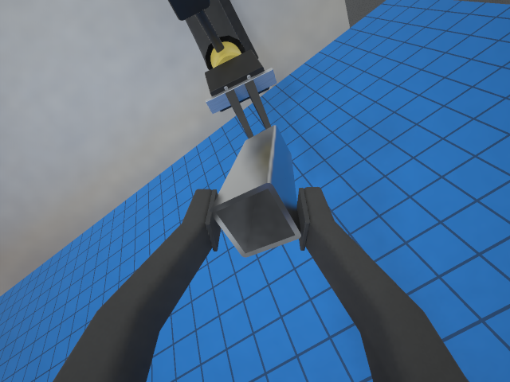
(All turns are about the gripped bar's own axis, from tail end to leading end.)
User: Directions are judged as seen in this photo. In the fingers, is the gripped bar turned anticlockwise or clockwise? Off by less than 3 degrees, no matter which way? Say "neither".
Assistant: Anticlockwise
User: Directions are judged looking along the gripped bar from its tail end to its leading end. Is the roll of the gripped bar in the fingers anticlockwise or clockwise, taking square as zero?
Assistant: Anticlockwise
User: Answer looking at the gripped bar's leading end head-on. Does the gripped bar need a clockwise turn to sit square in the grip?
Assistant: No
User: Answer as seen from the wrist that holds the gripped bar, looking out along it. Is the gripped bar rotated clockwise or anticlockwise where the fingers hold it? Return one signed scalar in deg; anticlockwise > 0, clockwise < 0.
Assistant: 27
